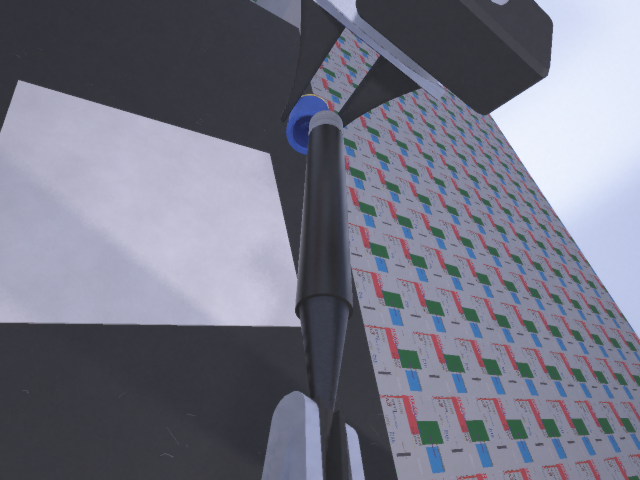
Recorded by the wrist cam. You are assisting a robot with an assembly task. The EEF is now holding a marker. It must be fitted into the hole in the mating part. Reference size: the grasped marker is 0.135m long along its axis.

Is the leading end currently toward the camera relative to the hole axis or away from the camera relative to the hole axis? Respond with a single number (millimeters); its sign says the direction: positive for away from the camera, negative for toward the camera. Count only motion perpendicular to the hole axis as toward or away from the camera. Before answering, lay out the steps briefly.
Leading end at (326, 125), hole at (308, 133)
Gap along the axis ≈ 8.5 mm
Pushed straight in, it lands at (325, 119)
Its miss has a component of 13.8 px toward the camera
Scale that way ≈ 2.1 px/mm
Offset = 13.8 / 2.1 = 6.6 mm
Answer: -6.6
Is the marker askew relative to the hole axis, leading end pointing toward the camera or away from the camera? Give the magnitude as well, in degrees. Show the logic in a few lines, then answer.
Leading end at (326, 125)
50 mm back along its center line: (325, 192)
If it were straight, that would be at (328, 169)
The difference has a component of 24.2 px away from the camera
At about 2.63 px/mm, that's 24.2 / 2.63 = 9.2 mm
Its rear end leans asin(9.2 / 50) = 11° that way, so its leading end points toward the camera
Answer: 11° toward
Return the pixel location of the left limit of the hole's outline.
(292, 132)
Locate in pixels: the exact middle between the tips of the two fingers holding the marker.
(316, 411)
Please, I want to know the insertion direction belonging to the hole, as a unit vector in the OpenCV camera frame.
[0.00, -0.55, 0.84]
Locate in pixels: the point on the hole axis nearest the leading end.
(308, 139)
